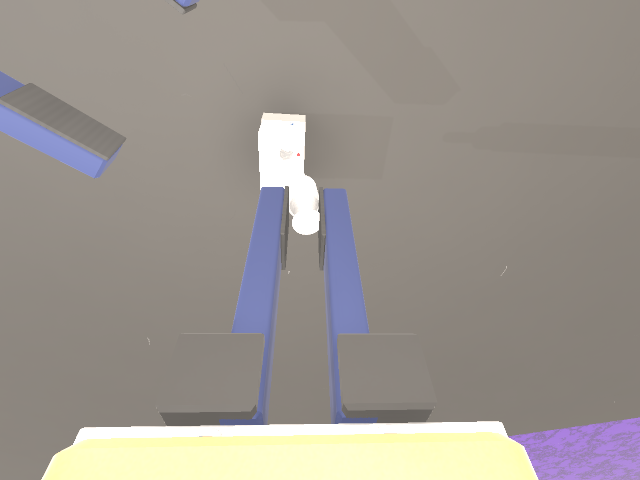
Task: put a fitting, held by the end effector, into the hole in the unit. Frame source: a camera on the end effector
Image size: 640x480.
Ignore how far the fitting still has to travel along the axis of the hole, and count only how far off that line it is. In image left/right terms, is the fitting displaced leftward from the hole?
No
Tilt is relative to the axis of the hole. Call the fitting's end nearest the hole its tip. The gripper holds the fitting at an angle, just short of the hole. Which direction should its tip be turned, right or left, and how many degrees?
Right, 6 degrees
